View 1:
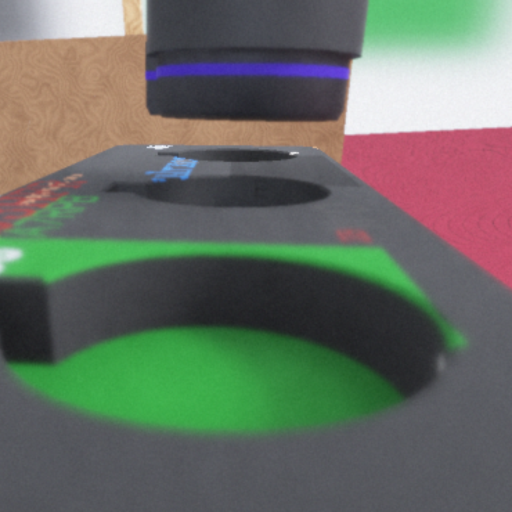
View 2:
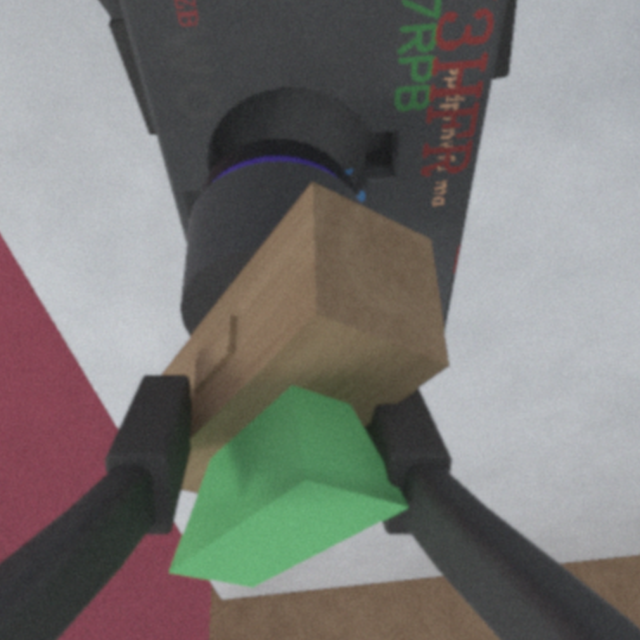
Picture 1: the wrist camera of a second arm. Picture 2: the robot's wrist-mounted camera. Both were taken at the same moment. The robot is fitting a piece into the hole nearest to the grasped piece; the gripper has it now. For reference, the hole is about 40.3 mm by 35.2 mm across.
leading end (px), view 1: (248, 118)
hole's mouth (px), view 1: (230, 188)
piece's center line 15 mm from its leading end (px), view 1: (254, 19)
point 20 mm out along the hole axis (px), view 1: (234, 67)
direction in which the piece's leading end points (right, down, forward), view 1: [-0.01, 0.92, 0.39]
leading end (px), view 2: (278, 201)
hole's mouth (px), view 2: (290, 164)
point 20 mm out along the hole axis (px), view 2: (291, 229)
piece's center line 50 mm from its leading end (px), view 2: (275, 410)
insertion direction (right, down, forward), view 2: [0.00, -0.84, 0.54]
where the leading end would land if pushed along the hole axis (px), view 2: (277, 162)
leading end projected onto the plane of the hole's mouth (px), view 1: (244, 189)
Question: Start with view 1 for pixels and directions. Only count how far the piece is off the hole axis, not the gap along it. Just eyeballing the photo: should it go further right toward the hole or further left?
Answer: It should go further left.
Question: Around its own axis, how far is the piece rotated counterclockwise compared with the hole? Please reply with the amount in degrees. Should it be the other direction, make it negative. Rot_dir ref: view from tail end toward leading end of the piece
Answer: -36
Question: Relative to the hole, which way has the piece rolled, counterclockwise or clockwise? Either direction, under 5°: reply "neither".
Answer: clockwise
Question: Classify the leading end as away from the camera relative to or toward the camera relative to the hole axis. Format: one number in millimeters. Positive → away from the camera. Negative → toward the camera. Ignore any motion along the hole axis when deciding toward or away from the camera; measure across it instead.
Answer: -1
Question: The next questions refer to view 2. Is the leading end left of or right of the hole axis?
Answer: left
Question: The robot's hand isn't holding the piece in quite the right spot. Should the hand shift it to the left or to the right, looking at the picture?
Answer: It should shift it to the right.
